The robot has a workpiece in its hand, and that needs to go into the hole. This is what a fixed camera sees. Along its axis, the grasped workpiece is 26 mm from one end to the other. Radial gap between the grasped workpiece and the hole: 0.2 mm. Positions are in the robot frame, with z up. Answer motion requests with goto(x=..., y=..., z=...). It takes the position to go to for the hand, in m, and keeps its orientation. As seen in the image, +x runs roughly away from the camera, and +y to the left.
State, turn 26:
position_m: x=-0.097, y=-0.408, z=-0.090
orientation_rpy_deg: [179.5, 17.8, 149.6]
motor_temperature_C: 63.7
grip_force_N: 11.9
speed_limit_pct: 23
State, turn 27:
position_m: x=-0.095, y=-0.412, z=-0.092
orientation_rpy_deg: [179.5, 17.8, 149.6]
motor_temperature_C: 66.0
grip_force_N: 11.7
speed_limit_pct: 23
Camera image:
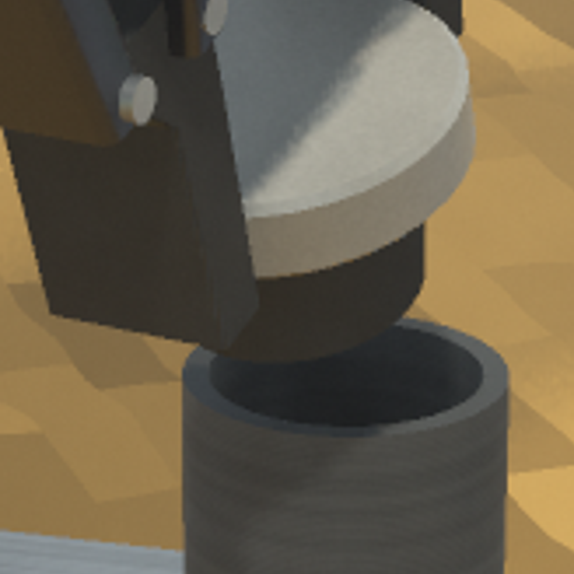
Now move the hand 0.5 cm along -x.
goto(x=-0.100, y=-0.412, z=-0.092)
